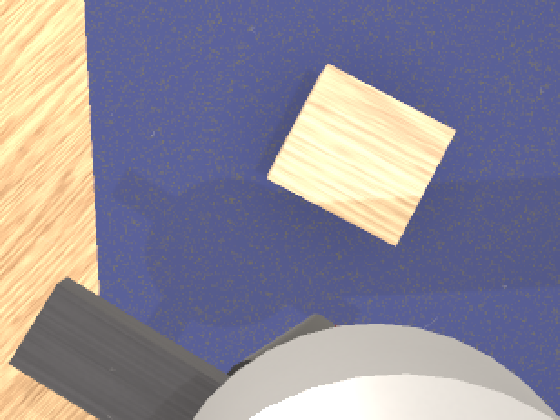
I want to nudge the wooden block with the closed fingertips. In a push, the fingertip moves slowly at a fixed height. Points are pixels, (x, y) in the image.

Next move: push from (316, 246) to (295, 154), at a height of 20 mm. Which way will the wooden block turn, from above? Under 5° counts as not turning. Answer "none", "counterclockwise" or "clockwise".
clockwise
